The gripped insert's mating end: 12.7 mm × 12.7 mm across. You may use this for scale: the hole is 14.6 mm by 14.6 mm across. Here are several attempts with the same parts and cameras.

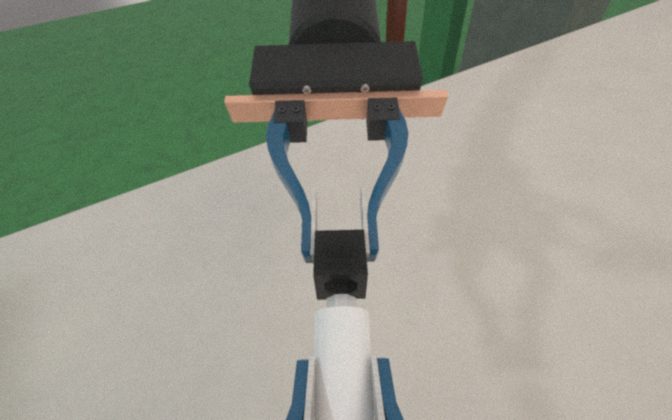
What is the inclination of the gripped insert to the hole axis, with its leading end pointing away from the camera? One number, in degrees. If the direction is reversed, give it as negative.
0
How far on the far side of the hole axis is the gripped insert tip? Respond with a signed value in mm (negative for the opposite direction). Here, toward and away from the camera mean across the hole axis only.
0.0

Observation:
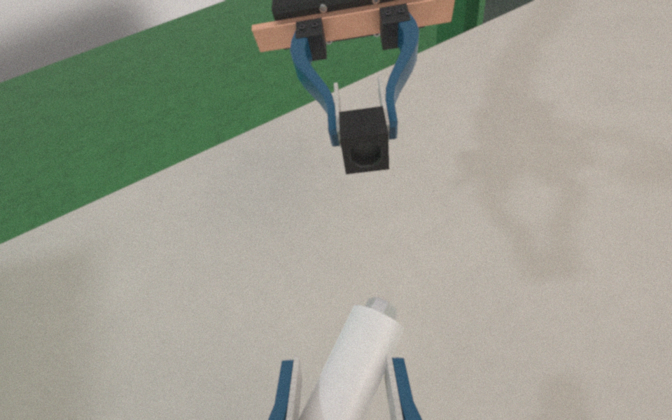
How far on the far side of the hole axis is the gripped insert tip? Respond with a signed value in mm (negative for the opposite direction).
25.3

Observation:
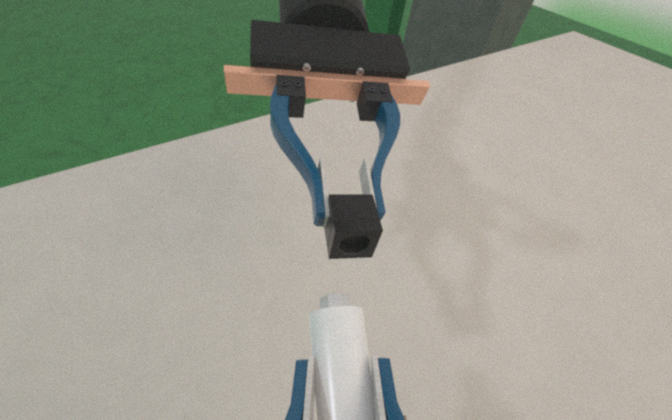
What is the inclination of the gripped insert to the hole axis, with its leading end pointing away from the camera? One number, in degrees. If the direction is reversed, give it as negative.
-4
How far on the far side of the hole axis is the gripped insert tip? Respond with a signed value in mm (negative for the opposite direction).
-3.7

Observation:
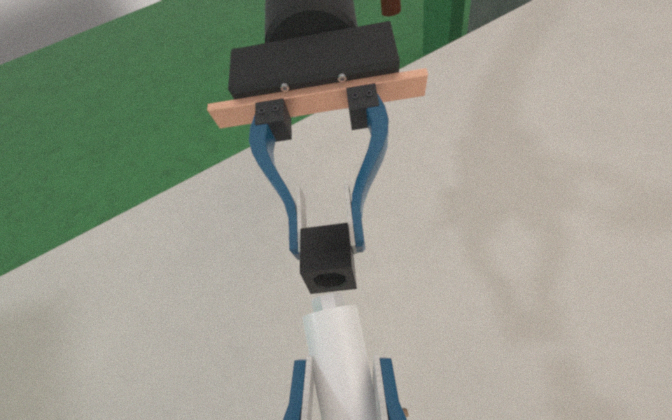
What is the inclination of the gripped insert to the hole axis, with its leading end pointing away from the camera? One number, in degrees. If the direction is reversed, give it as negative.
-12
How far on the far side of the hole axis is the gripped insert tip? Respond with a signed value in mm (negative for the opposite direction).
-9.5

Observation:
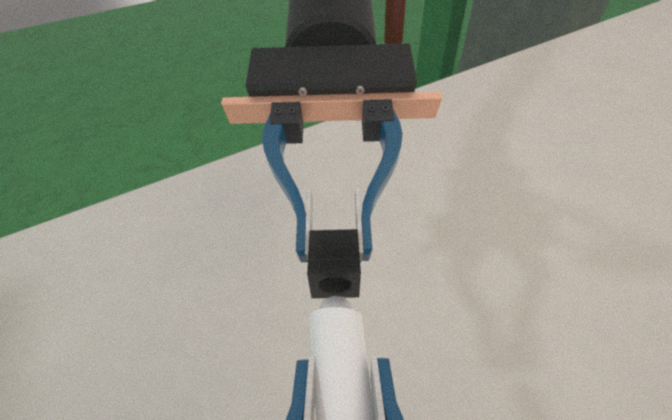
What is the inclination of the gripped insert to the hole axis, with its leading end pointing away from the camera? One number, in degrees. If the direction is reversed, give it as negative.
7
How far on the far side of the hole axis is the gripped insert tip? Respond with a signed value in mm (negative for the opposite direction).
1.6

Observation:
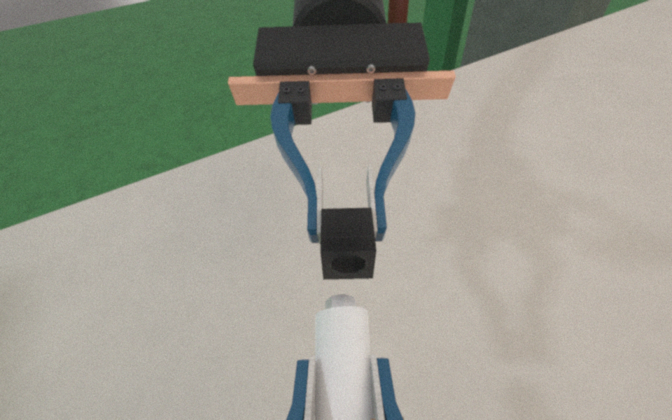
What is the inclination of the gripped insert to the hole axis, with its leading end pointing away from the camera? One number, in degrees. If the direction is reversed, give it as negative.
2
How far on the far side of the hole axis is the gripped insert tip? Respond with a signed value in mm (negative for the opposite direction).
9.8
